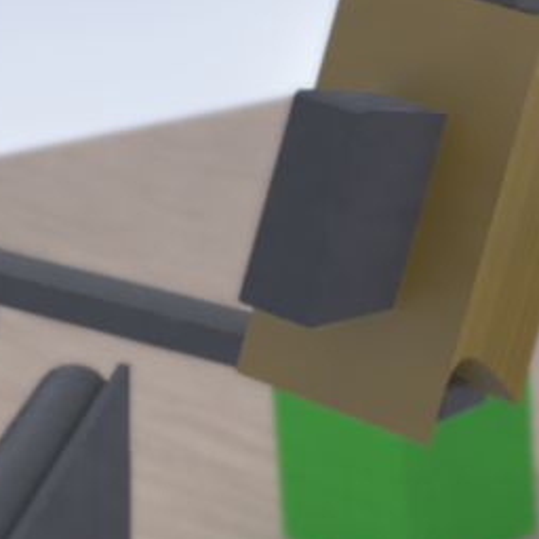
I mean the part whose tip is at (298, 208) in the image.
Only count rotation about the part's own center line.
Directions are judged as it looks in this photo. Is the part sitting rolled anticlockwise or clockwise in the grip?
Clockwise
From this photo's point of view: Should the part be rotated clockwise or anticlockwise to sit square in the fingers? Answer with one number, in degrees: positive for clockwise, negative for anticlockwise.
-6
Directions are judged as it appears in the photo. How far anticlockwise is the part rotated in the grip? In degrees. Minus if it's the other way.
-6
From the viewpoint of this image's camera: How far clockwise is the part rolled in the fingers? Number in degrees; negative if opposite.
6
